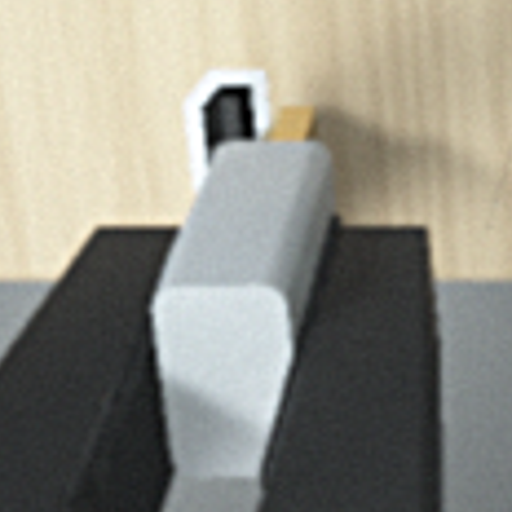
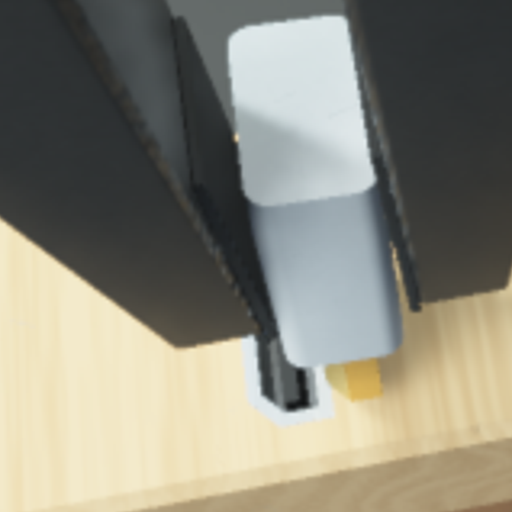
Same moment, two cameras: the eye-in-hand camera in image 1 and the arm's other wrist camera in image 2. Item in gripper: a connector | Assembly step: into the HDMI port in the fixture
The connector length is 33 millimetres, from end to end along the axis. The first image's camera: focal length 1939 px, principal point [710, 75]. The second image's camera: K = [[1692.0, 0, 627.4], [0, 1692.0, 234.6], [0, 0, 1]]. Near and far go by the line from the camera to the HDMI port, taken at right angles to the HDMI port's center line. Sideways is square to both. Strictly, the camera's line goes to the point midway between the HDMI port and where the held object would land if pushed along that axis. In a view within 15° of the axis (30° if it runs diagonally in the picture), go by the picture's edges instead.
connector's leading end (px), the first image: [296, 179]
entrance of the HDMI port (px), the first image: [232, 158]
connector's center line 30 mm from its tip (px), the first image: [235, 363]
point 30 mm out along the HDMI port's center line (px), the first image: [139, 337]
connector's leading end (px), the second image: [346, 331]
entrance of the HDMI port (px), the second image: [282, 340]
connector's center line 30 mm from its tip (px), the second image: [306, 129]
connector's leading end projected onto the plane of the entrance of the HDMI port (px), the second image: [349, 340]
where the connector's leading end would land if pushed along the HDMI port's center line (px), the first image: [299, 171]
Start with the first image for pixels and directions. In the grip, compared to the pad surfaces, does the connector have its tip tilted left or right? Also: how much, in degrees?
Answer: left, 3 deg
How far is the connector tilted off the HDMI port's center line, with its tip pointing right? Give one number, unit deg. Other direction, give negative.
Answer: -3
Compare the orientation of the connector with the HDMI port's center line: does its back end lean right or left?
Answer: right
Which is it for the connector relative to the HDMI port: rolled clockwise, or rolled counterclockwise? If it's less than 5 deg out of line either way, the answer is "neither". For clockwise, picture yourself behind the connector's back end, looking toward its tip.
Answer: neither
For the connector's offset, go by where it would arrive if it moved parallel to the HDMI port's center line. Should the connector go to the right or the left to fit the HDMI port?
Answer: It should go to the left.
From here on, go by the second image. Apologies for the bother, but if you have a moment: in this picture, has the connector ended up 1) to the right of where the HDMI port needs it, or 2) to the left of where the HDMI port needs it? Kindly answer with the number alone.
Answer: 1
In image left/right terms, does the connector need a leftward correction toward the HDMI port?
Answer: Yes
